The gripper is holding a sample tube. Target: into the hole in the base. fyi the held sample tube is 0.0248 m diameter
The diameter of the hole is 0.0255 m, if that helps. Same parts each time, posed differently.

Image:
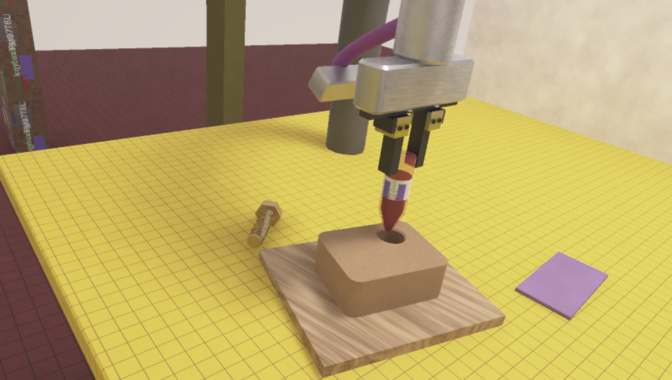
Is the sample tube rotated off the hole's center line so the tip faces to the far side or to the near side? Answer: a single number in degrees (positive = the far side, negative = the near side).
0
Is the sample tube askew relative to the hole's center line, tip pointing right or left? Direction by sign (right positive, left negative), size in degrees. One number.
0
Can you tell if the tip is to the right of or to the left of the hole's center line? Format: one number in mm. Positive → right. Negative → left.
-4.1
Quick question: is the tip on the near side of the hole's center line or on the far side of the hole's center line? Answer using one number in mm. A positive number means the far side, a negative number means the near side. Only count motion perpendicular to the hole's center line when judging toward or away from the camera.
+0.6
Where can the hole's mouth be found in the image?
(391, 235)
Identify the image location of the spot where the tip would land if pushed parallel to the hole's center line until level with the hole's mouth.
(387, 234)
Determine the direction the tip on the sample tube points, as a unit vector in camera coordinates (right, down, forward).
[-0.12, 0.89, 0.43]
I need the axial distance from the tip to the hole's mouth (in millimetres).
3.7

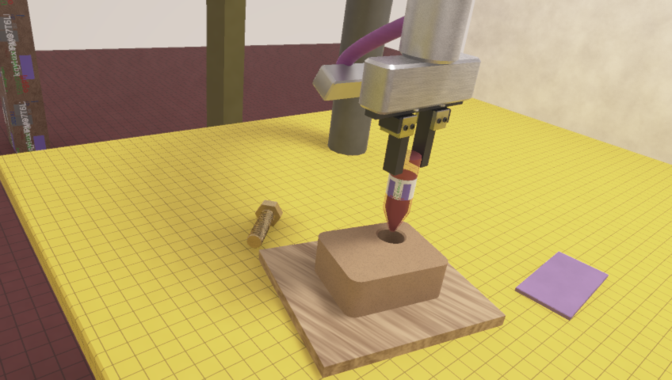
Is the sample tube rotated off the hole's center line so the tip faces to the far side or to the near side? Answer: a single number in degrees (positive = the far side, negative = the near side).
0
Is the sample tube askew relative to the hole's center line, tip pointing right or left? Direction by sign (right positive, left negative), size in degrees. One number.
0
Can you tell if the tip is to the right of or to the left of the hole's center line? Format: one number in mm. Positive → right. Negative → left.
-0.2
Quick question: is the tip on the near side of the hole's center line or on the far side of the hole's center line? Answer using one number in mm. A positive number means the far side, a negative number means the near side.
+0.2
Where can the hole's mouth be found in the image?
(391, 235)
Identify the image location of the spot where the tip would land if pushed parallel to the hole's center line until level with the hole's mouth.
(391, 235)
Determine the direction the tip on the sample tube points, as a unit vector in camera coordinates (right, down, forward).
[-0.12, 0.89, 0.45]
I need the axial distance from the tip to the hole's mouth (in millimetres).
5.4

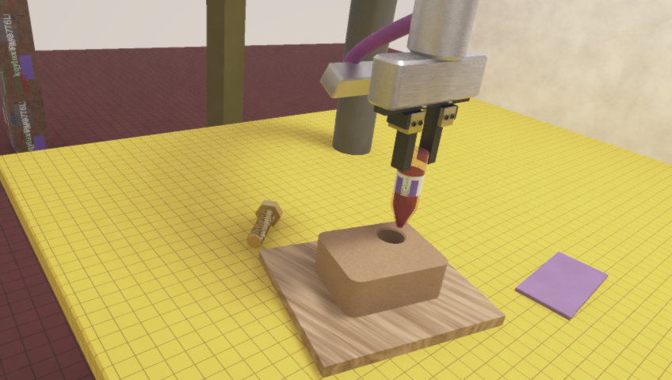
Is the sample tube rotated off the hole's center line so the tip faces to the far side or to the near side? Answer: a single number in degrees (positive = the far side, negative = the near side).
0
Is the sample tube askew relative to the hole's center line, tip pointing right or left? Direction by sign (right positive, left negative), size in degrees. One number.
0
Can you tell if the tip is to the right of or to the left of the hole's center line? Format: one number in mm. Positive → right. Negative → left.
+5.9
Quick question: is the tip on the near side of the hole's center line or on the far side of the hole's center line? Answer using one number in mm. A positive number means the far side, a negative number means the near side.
+4.9
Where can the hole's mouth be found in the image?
(391, 235)
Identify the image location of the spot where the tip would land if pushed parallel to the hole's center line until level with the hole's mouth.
(398, 234)
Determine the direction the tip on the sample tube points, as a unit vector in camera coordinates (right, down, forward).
[-0.11, 0.89, 0.44]
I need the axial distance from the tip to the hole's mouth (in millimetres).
7.8

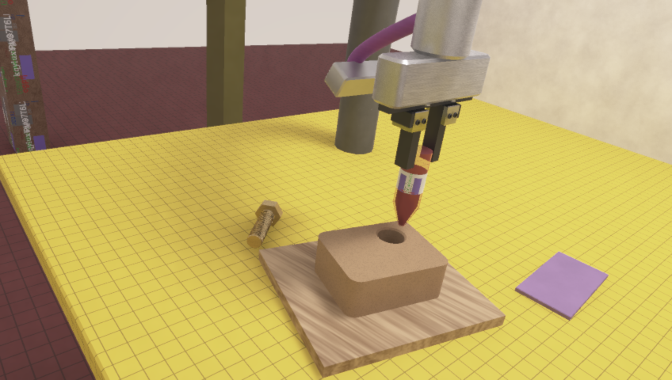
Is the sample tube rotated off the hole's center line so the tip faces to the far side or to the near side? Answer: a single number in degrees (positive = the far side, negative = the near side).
-2
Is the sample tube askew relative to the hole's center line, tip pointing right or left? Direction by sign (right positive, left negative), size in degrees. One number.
-1
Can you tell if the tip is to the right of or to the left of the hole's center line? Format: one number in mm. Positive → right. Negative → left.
+7.1
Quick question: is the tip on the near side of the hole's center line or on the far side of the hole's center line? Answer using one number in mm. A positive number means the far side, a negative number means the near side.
+9.1
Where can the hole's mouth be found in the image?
(391, 235)
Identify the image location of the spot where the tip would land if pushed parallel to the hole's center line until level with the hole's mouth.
(399, 232)
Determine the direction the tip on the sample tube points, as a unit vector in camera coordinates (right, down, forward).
[-0.14, 0.90, 0.42]
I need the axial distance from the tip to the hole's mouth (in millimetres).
7.8

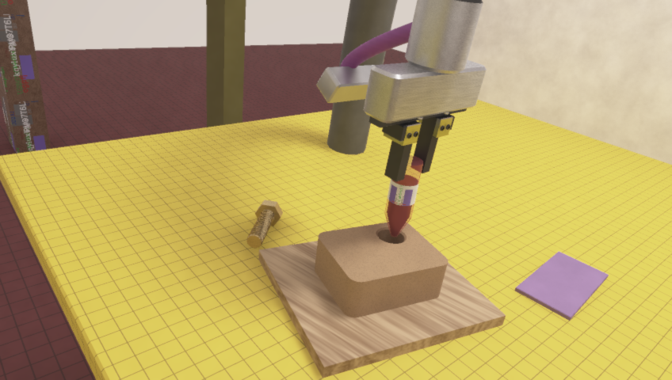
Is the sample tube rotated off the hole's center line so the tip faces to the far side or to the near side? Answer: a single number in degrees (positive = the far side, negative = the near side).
0
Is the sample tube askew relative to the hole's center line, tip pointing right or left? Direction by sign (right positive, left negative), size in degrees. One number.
0
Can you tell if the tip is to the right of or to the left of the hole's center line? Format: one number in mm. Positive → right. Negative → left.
+2.3
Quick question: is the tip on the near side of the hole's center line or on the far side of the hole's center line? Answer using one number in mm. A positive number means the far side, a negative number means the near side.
-0.4
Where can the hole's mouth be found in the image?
(391, 235)
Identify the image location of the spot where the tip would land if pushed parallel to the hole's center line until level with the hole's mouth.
(393, 236)
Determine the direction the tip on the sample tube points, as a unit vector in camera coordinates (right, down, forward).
[-0.11, 0.89, 0.44]
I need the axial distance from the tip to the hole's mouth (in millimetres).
0.7

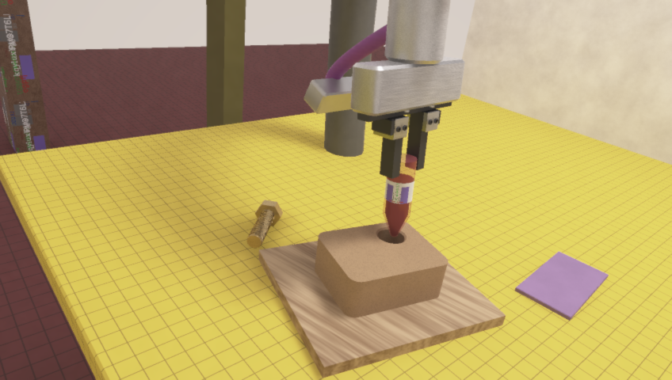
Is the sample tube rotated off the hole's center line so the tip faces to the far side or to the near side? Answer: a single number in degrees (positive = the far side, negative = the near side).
-3
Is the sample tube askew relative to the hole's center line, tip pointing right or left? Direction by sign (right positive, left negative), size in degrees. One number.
+4
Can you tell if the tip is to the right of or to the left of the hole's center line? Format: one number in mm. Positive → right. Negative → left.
+2.3
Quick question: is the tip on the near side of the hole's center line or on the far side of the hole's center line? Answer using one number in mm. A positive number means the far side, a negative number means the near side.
-0.2
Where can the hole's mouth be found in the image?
(391, 235)
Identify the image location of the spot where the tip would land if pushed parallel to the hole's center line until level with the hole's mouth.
(393, 235)
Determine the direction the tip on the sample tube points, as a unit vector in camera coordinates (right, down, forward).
[-0.05, 0.92, 0.39]
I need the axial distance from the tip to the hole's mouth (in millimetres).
0.4

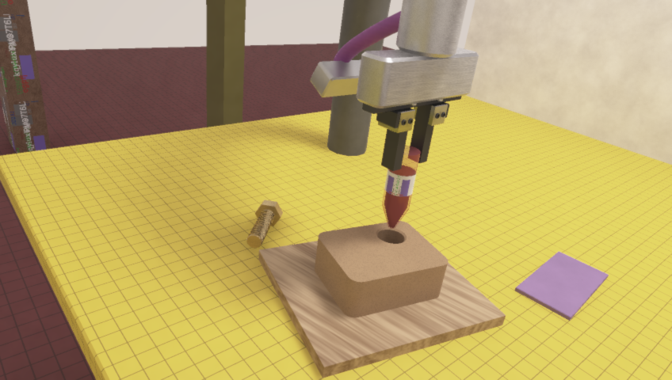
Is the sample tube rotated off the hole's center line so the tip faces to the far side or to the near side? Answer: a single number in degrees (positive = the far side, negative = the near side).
0
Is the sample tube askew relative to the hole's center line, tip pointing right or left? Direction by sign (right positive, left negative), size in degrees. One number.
0
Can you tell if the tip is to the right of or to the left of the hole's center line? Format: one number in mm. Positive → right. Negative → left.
-1.3
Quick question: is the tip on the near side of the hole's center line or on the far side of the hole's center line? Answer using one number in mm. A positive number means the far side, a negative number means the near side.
-1.6
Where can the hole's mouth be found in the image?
(391, 235)
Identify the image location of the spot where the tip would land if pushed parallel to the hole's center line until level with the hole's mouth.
(389, 235)
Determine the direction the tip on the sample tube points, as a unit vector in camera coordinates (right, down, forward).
[-0.11, 0.89, 0.43]
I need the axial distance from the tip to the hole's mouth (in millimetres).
9.5

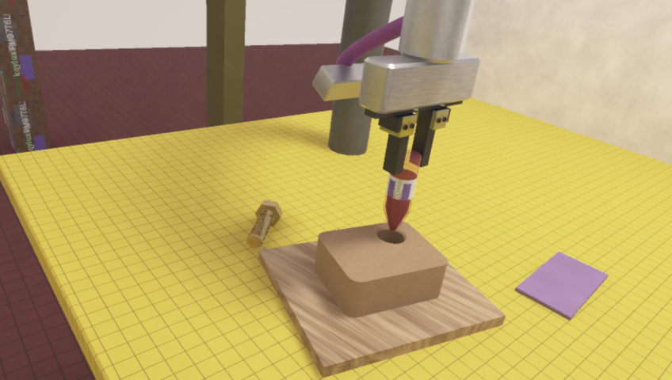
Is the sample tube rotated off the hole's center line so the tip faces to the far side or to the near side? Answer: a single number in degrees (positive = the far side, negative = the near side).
0
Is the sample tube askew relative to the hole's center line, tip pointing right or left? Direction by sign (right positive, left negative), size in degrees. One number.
0
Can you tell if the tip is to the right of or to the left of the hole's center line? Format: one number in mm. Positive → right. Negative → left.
0.0
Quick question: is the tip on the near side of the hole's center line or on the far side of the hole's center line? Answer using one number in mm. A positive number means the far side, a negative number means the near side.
0.0
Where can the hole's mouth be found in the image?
(391, 235)
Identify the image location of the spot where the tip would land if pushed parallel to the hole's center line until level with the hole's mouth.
(391, 235)
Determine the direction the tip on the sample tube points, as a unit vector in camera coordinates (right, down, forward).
[-0.11, 0.89, 0.44]
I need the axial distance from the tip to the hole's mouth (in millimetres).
5.6
